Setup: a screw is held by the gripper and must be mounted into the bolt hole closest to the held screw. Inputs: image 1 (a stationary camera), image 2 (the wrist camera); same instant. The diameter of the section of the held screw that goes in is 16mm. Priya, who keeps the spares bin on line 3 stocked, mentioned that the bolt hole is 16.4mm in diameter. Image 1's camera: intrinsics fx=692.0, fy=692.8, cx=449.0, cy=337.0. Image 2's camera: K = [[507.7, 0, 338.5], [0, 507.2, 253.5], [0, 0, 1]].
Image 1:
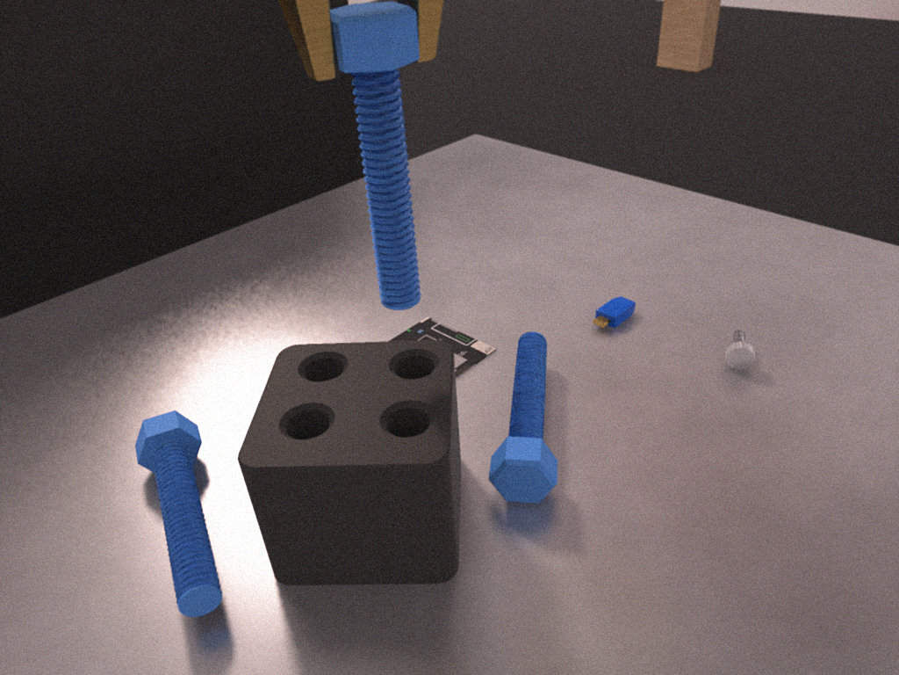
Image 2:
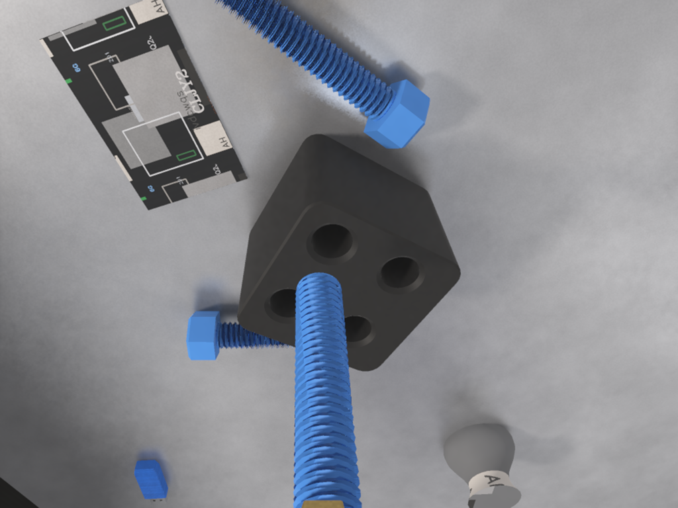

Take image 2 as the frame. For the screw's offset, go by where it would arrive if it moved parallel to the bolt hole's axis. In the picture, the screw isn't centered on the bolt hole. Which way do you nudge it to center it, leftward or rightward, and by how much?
Rightward, 6.0 mm
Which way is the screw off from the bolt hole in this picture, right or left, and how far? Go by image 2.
Left, 6.0 mm
